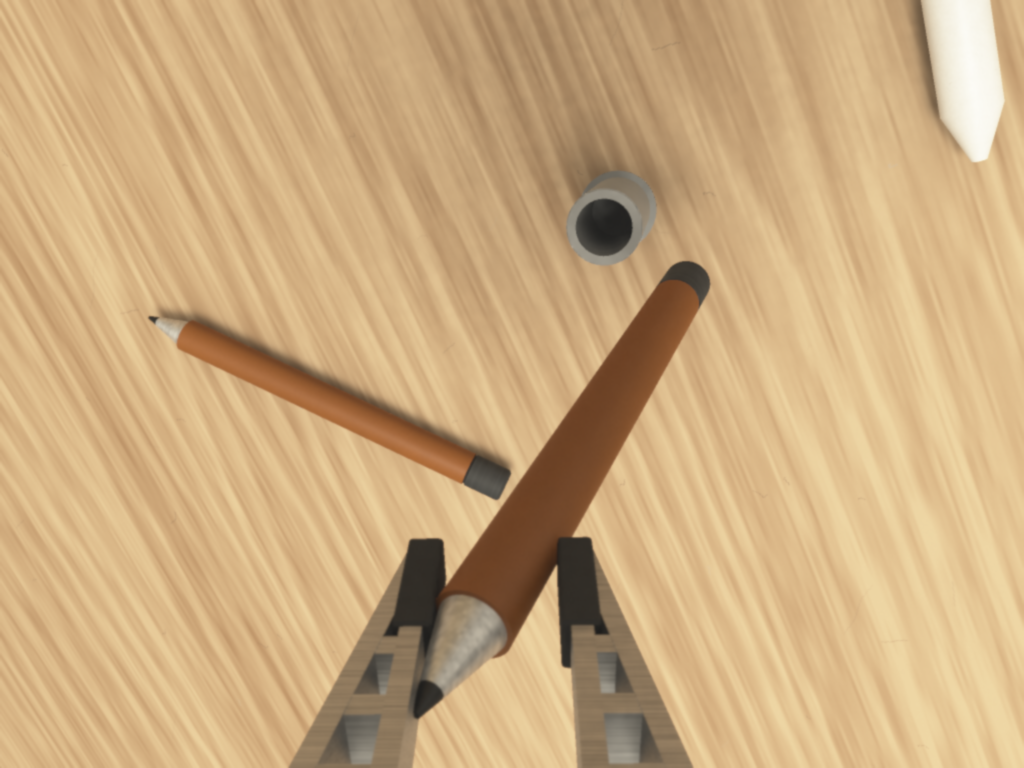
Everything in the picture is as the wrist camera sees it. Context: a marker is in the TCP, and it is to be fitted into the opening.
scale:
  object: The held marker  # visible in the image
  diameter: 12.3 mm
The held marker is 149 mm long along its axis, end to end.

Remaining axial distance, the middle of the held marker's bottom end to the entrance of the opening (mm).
Hard to tell from nearly end-on: about 4 to 28 mm. A side view would settle it.
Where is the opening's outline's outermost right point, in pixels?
(632, 228)
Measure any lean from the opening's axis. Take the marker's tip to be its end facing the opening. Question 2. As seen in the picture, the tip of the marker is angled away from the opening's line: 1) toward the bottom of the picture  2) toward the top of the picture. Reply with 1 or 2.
2
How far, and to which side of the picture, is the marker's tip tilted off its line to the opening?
12° to the right
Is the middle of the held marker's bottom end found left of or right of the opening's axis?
Right
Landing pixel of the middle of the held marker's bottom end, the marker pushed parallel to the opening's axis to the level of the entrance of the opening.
(688, 276)
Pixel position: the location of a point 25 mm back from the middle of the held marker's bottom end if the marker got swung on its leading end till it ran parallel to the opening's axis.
(687, 301)
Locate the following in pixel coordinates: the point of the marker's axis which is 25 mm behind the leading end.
(664, 318)
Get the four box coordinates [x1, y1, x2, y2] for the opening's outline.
[575, 198, 632, 256]
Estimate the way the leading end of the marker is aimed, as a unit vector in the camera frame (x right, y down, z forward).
[0.40, -0.46, 0.79]
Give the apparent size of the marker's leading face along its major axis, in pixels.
39
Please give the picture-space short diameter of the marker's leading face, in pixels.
35
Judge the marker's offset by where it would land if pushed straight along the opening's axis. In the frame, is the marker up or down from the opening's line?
It's down from the line in the frame.
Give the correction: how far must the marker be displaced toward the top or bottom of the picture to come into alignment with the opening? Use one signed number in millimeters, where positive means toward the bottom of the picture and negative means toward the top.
-12.7 mm
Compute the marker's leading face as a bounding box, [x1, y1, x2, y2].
[669, 263, 707, 299]
